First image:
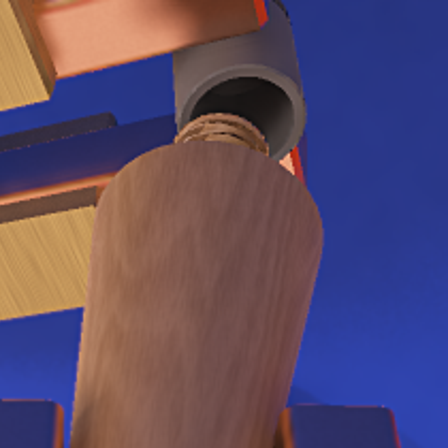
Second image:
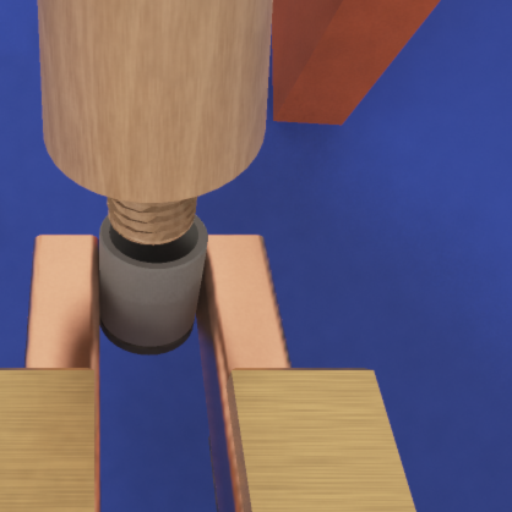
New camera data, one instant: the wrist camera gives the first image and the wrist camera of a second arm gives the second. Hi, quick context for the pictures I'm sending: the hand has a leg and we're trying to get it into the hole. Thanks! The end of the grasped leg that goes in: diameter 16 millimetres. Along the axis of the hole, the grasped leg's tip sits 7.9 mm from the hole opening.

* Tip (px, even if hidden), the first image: (220, 154)
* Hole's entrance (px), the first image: (241, 124)
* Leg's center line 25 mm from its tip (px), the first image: (203, 257)
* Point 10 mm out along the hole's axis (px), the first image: (246, 162)
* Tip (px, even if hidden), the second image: (151, 212)
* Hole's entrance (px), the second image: (153, 232)
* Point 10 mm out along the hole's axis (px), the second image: (157, 190)
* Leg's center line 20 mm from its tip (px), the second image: (152, 126)
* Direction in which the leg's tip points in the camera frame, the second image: [0.07, 0.57, 0.82]
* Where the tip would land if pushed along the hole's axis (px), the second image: (149, 245)
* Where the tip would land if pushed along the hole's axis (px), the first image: (217, 124)

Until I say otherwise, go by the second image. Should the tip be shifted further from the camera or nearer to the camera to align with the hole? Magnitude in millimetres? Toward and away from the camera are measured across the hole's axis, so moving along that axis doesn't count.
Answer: 4 mm further

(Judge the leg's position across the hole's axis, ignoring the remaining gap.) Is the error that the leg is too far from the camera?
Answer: No

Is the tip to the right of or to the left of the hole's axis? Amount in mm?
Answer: 1 mm left

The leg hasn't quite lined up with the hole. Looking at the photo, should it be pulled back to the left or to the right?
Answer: It should be pulled back to the right.

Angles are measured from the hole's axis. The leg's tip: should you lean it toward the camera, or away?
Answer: toward
